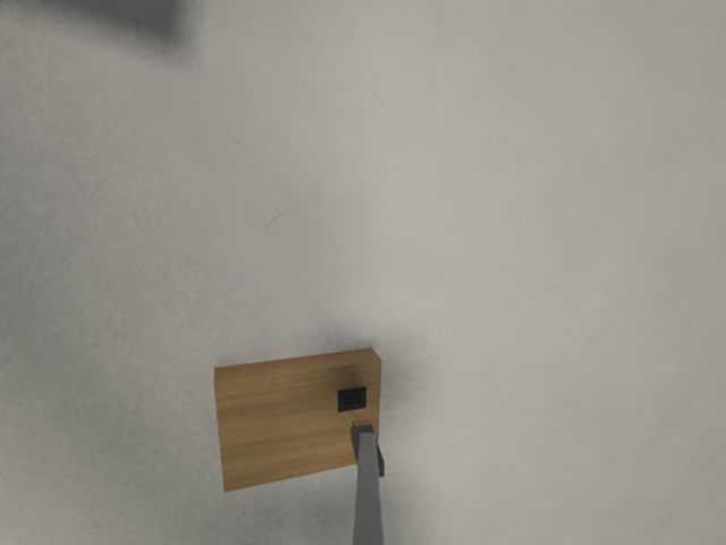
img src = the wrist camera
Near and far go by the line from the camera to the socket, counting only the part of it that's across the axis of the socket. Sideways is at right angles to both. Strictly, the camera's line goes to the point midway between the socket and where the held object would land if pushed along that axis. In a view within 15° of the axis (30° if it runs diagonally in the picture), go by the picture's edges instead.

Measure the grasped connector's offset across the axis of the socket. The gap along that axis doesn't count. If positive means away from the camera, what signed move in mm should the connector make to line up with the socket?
-1.6 mm
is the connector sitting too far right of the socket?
no
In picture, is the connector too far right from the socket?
No
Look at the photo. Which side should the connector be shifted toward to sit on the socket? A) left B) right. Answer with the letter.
B
